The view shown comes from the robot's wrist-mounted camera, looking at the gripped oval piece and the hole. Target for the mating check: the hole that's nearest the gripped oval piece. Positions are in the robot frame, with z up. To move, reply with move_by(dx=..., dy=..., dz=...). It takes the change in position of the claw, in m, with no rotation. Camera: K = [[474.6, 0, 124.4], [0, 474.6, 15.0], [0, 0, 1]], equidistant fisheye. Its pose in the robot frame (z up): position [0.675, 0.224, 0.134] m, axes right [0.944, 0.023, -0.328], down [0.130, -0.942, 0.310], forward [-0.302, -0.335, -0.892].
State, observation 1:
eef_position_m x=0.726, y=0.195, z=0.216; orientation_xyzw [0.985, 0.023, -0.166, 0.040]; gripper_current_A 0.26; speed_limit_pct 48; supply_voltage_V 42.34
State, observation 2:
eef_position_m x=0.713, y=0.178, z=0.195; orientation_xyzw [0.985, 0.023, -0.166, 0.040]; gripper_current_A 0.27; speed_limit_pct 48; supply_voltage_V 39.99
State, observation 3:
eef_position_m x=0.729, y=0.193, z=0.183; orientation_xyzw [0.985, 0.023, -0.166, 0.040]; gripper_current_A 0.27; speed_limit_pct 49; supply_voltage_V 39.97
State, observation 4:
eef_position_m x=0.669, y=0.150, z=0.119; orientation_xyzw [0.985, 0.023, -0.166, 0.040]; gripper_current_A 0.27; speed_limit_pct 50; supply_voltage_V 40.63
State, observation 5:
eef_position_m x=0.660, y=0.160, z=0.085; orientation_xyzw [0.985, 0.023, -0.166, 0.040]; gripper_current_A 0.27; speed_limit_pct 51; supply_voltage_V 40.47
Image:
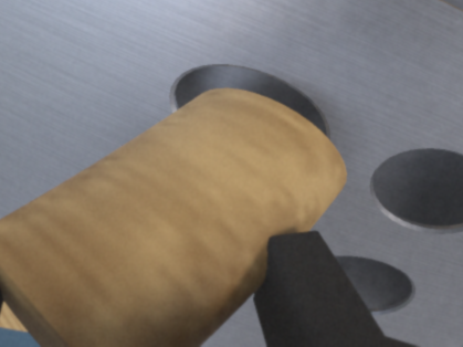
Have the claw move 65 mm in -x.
move_by(dx=-0.065, dy=0.000, dz=0.000)
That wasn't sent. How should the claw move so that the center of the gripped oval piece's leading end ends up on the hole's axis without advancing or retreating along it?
move_by(dx=-0.004, dy=-0.006, dz=0.000)
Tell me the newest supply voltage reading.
40.47 V
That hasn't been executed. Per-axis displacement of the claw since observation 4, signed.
x=-0.009, y=0.010, z=-0.034
